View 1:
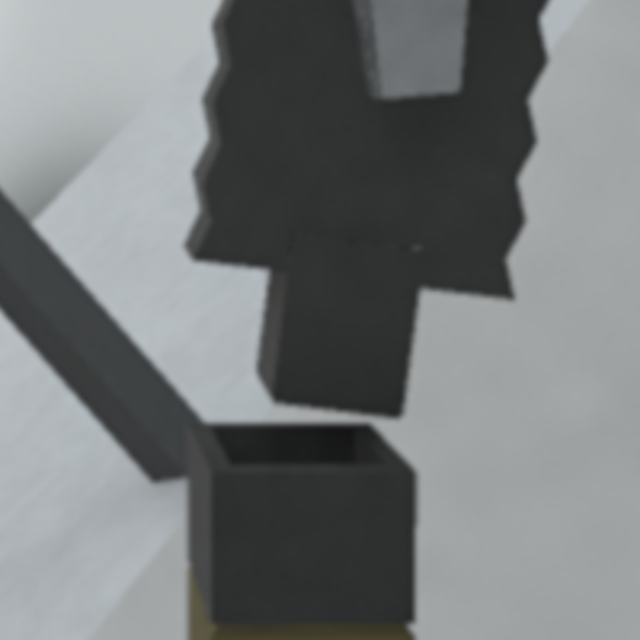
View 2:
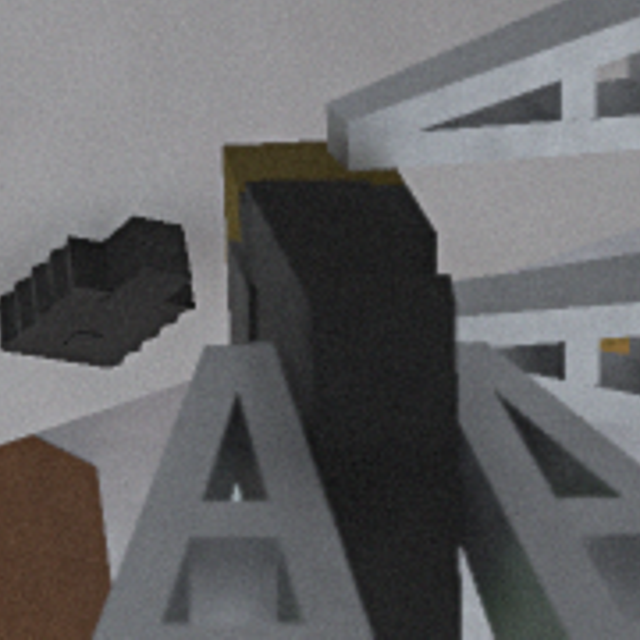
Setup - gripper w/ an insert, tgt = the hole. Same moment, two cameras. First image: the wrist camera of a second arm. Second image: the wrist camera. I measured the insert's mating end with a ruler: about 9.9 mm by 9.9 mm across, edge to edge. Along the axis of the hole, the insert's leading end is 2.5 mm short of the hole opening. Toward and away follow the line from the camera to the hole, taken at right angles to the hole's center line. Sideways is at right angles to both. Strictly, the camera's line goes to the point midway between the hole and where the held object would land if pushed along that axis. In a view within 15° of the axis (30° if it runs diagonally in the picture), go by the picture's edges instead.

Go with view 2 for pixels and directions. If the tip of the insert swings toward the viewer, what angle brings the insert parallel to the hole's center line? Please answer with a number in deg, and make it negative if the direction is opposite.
6

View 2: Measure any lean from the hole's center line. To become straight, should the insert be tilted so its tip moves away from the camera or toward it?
It should be tilted so its tip moves toward the camera.

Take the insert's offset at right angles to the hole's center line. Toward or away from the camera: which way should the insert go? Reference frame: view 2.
Away from the camera

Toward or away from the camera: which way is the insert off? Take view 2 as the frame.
Toward the camera

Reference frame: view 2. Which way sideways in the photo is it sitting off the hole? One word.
left

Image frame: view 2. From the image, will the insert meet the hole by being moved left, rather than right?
No
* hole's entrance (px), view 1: [295, 445]
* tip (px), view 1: [325, 398]
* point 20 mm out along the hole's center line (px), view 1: [297, 181]
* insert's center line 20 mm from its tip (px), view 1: [359, 145]
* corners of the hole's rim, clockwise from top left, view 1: [210, 427], [354, 427], [389, 466], [230, 465]
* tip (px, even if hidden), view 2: [289, 299]
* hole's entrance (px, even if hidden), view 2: [349, 321]
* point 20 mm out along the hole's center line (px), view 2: [404, 444]
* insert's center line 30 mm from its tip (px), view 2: [363, 443]
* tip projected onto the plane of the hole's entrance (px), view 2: [284, 286]
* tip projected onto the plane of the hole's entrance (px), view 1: [325, 429]

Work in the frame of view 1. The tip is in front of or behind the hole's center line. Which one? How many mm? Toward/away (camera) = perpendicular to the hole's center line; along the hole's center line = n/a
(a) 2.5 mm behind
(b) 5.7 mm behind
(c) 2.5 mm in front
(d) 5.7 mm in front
b

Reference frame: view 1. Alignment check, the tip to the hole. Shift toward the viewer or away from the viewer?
toward
